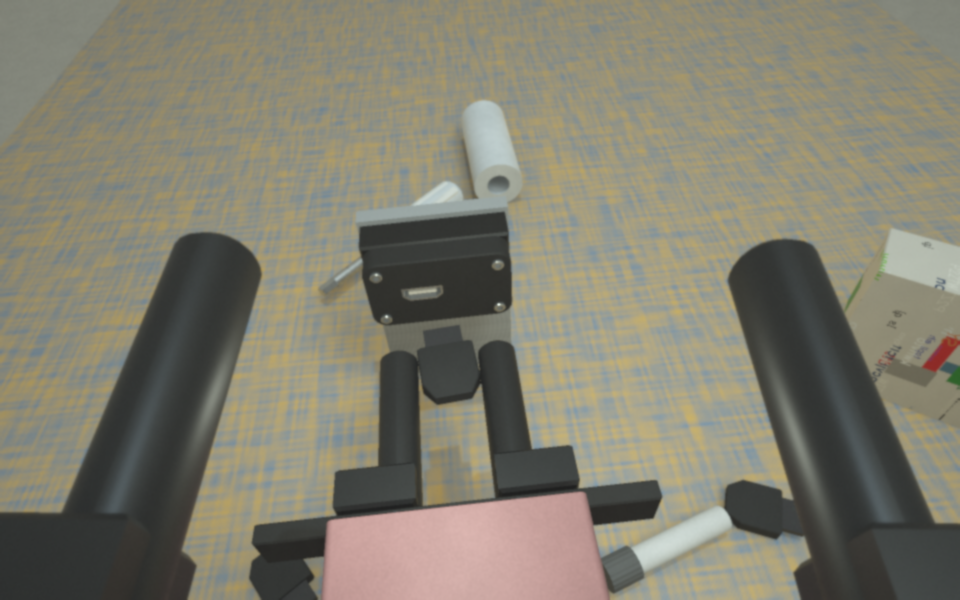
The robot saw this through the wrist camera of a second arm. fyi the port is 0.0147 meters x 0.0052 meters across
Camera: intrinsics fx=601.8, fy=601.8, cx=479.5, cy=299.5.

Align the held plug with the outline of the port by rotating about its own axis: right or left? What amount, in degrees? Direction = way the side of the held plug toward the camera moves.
left, 1°
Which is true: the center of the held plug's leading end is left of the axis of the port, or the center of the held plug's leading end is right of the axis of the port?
right
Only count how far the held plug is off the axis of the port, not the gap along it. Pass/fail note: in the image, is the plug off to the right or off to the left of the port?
Off to the right
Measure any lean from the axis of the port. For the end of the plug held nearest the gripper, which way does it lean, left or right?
right
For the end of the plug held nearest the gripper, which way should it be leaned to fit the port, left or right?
left
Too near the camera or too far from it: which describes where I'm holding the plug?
Too near the camera.
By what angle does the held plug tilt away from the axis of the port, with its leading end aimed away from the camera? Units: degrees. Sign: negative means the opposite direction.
+1
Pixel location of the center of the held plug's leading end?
[441, 331]
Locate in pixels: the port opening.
[422, 293]
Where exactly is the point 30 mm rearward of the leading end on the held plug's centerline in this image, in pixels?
[453, 396]
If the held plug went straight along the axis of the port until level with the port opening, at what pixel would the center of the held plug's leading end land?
[438, 290]
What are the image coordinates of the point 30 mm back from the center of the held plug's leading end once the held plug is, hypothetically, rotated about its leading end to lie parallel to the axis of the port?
[446, 397]
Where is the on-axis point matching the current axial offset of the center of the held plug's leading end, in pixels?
[424, 333]
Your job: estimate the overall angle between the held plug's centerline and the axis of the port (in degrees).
5°
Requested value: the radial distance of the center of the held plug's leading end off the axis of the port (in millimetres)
6.5 mm
